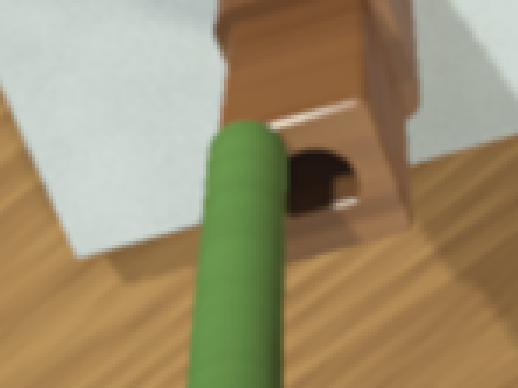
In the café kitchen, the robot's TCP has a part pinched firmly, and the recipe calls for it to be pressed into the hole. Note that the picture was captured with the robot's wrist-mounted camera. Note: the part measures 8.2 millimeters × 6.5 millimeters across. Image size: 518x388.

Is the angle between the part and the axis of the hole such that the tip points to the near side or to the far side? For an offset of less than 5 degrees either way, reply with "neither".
neither

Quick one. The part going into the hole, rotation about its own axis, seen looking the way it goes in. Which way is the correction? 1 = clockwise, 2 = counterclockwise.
2

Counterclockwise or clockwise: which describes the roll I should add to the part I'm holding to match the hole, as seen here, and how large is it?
Counterclockwise, 18.1°.

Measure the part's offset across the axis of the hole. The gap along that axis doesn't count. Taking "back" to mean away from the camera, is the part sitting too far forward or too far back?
too far forward

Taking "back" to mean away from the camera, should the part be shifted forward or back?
back
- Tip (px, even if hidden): [247, 152]
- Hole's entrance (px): [315, 187]
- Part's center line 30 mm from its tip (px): [236, 350]
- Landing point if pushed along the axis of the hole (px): [247, 150]
